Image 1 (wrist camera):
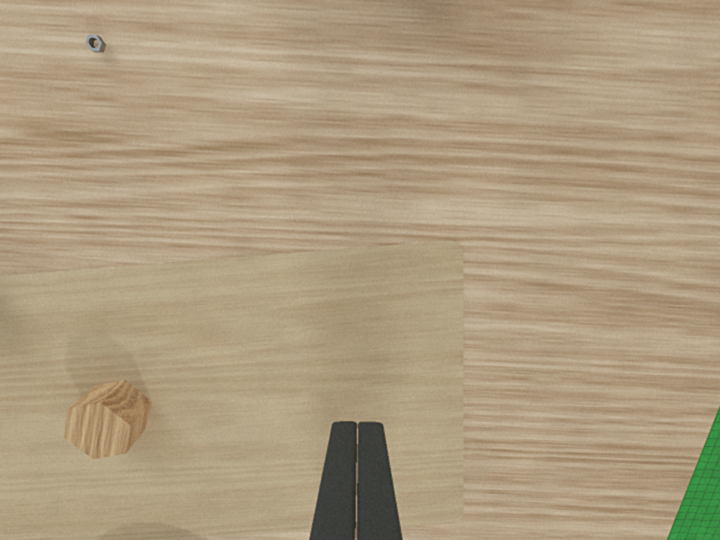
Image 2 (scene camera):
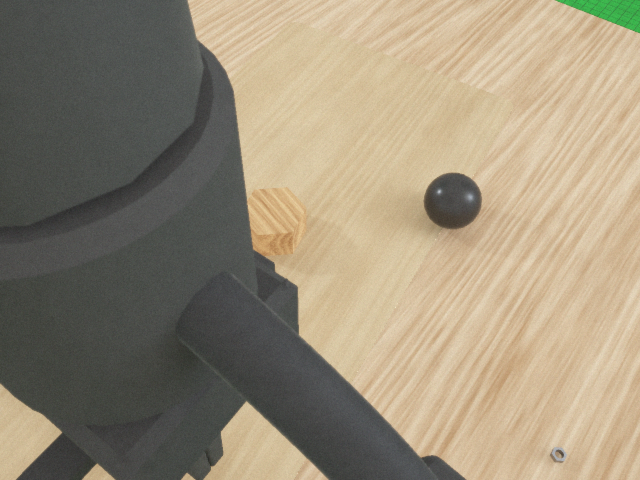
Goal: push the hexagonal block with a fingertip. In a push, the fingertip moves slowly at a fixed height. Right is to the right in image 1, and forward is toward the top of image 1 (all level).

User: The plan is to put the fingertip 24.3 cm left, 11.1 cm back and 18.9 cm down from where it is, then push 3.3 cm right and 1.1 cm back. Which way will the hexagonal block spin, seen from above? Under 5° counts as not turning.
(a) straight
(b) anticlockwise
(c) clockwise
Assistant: c

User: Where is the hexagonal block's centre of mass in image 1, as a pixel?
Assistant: [109, 418]
